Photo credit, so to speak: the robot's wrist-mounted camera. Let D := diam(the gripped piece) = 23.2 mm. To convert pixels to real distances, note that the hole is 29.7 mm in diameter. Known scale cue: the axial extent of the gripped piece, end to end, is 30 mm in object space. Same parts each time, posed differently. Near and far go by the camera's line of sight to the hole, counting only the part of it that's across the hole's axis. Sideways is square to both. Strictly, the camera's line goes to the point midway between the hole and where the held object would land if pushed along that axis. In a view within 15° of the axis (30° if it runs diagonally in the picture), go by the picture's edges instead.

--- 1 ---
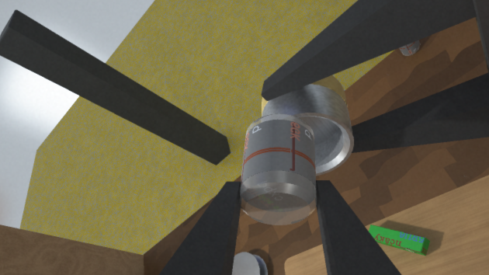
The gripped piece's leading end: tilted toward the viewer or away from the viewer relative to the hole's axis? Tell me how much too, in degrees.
toward, 2°
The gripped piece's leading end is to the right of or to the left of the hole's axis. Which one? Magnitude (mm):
left, 9.6 mm

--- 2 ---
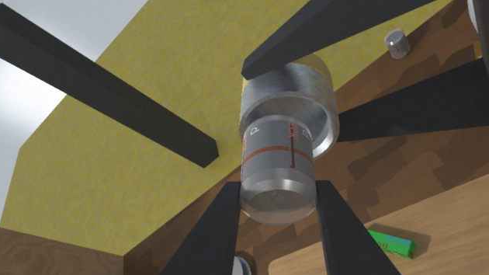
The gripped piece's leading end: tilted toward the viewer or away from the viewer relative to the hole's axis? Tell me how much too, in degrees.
0°
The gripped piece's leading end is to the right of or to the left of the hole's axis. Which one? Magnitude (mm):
left, 4.3 mm

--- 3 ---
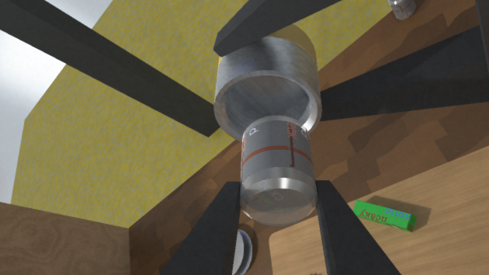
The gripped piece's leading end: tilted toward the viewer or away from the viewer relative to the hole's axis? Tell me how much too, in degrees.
away, 7°
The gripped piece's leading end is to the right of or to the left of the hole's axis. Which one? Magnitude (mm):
right, 2.6 mm

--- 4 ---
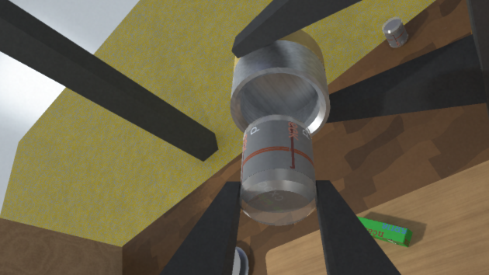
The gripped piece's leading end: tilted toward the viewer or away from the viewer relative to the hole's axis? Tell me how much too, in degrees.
0°
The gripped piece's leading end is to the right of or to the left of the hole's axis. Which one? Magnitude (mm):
left, 1.2 mm

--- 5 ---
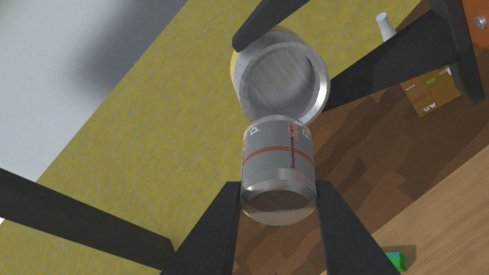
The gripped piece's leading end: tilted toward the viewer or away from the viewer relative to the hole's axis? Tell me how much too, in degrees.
toward, 9°
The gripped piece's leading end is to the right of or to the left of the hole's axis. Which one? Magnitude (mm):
left, 10.7 mm

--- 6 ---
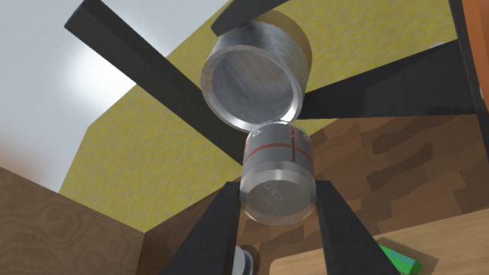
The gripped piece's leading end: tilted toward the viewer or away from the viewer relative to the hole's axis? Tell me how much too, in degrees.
away, 11°
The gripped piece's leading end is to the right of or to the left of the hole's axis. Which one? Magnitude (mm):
right, 14.8 mm
